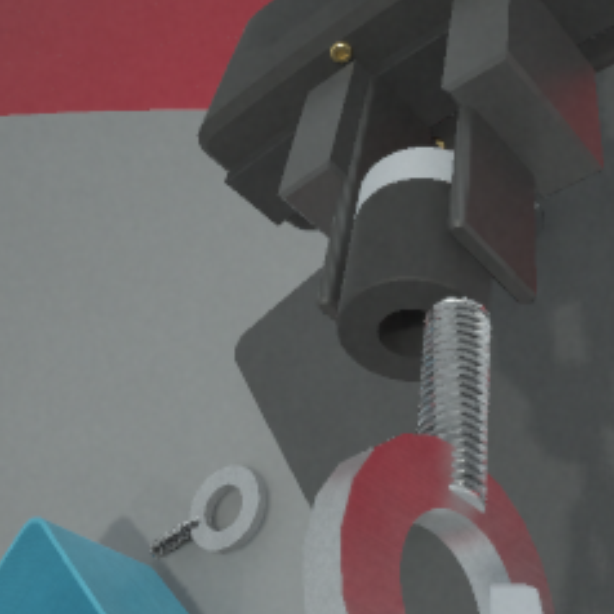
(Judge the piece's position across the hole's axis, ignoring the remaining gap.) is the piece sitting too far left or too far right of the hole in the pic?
too far right
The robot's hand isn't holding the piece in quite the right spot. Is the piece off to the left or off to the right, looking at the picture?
It's off to the right.
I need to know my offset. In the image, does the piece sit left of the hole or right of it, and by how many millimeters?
Right of it, 6.7 mm
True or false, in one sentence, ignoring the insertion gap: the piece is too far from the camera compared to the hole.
False, it is not too far from the camera.
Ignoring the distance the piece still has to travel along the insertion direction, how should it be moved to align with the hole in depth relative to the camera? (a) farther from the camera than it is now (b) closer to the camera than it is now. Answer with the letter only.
a
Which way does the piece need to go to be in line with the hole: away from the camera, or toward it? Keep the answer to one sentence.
It needs to go away from the camera.
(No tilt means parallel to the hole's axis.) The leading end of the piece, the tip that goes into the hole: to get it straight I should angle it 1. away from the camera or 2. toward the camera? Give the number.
1
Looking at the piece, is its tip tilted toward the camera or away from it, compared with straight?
toward
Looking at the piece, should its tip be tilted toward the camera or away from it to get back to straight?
away
